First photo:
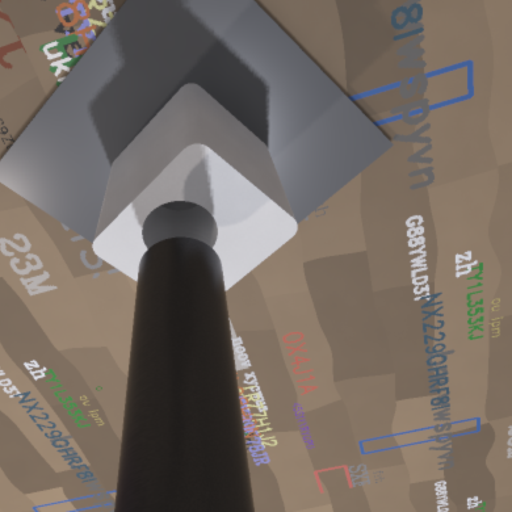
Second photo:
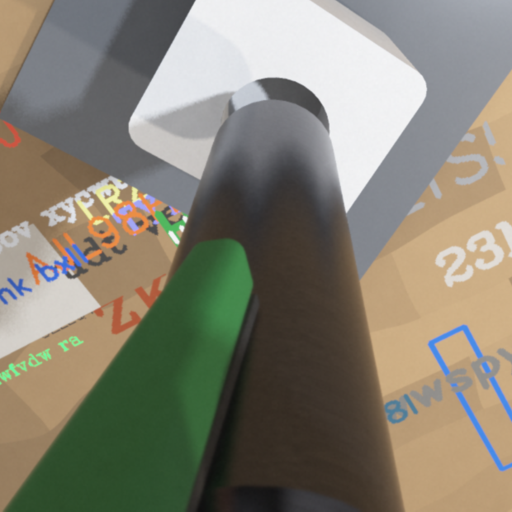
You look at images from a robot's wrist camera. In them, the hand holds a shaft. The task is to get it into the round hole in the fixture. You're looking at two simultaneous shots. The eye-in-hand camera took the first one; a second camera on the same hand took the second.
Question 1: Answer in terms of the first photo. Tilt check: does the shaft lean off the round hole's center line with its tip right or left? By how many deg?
0.0 degrees
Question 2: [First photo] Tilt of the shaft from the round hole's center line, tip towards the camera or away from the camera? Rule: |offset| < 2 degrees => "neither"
neither
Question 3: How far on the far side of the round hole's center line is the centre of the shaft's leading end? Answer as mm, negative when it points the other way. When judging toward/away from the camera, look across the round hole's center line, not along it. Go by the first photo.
0.0
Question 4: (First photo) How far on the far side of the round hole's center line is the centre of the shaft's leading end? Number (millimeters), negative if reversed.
0.0
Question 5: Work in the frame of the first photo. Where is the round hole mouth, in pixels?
(179, 233)
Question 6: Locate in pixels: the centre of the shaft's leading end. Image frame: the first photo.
(180, 267)
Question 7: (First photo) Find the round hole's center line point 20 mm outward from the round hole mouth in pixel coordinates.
(180, 266)
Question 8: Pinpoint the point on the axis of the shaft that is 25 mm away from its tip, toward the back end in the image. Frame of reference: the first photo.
(181, 319)
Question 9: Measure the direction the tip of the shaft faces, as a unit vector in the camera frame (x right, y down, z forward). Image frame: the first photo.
[-0.02, -0.51, 0.86]
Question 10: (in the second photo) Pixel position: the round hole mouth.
(275, 131)
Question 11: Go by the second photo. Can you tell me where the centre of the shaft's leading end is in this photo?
(273, 156)
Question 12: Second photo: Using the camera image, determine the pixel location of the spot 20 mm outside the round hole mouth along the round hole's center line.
(274, 155)
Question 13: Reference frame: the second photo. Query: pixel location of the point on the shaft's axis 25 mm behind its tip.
(271, 196)
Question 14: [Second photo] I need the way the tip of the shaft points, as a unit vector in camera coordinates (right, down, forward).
[-0.11, -0.38, 0.92]
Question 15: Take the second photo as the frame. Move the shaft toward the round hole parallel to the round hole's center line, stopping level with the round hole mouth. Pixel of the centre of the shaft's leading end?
(275, 131)
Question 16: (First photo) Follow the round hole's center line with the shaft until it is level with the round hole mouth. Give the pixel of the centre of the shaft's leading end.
(179, 233)
